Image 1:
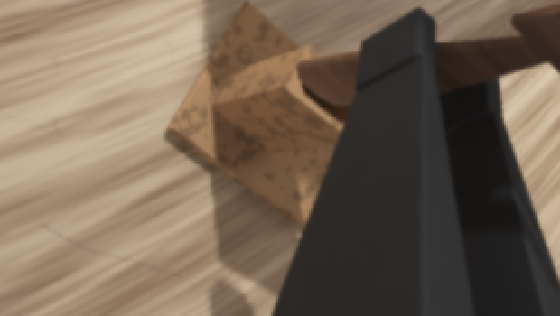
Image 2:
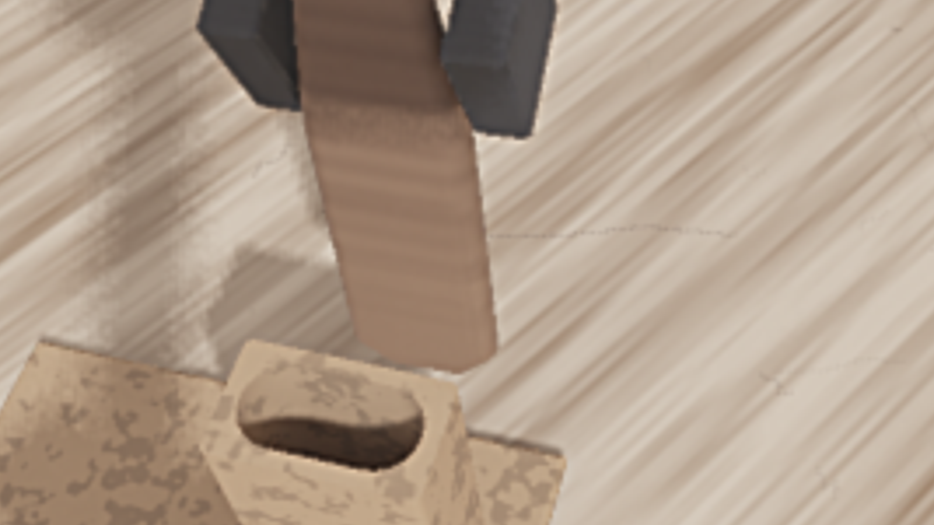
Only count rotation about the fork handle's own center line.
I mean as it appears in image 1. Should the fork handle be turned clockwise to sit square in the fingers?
no
